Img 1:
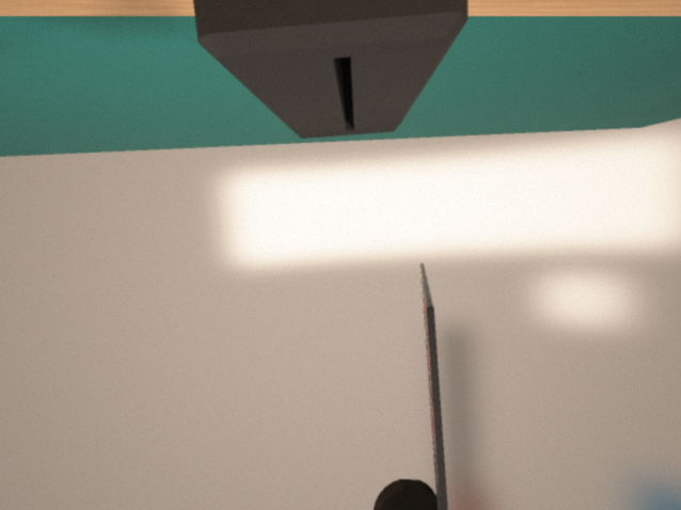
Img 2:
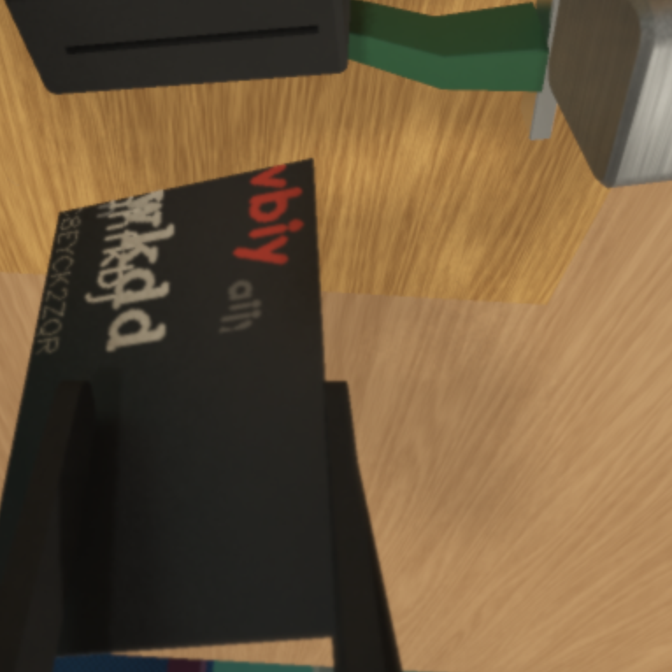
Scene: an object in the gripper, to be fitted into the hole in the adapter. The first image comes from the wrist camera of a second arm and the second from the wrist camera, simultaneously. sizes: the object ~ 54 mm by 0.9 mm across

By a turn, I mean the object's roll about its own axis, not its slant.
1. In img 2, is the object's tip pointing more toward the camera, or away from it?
Away

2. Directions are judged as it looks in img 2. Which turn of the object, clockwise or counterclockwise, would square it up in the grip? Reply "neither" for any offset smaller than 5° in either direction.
Clockwise

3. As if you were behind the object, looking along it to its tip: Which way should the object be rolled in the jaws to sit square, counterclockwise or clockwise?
Clockwise

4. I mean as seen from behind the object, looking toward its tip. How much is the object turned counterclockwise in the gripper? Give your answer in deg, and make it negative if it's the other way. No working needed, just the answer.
17

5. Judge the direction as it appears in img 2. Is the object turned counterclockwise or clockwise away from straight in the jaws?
Counterclockwise
